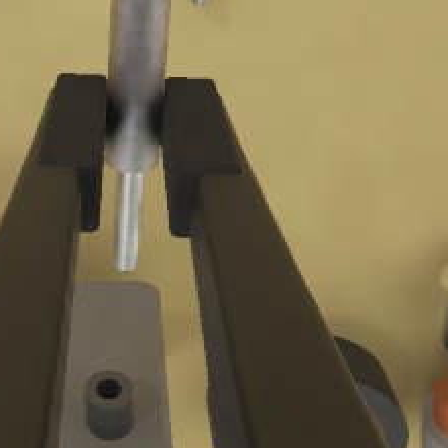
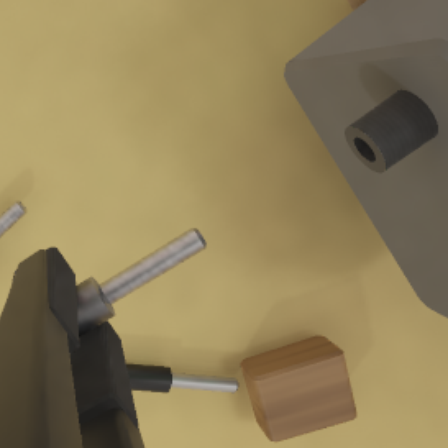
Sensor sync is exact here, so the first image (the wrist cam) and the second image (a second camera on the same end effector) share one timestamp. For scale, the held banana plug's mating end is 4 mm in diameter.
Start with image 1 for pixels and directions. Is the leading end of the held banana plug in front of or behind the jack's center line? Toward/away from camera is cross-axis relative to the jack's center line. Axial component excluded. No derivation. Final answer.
behind

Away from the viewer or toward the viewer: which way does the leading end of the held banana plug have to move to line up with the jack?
toward

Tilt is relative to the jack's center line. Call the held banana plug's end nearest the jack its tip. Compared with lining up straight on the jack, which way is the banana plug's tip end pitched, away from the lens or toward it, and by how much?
Toward the lens, 4°

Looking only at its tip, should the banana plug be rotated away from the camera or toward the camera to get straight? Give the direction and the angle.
Away from the camera, 4°

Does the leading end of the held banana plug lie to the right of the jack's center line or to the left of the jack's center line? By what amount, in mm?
3 mm right

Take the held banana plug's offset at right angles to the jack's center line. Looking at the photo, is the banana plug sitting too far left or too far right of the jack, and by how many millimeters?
Too far right, 3 mm
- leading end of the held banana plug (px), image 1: x=125, y=266
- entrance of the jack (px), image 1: x=108, y=389
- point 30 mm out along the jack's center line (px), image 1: x=103, y=244
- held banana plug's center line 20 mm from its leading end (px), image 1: x=132, y=147
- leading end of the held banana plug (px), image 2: x=202, y=236
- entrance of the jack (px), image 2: x=365, y=149
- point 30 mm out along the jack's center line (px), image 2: x=185, y=275
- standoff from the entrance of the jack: 24 mm
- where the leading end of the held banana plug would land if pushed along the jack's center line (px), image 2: x=348, y=131
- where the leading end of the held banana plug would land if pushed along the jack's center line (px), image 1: x=127, y=380
